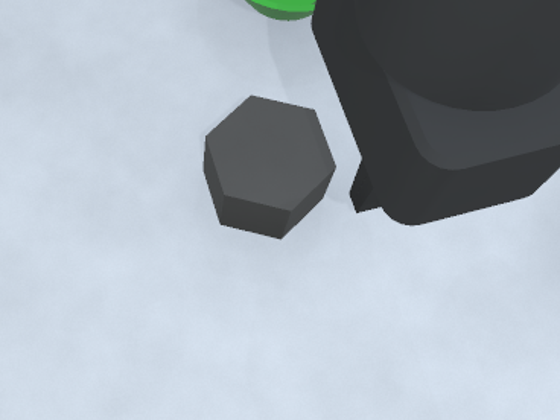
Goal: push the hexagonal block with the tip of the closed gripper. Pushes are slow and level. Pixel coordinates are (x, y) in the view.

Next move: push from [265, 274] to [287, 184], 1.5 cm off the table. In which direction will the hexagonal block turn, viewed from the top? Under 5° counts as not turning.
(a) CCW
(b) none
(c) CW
a
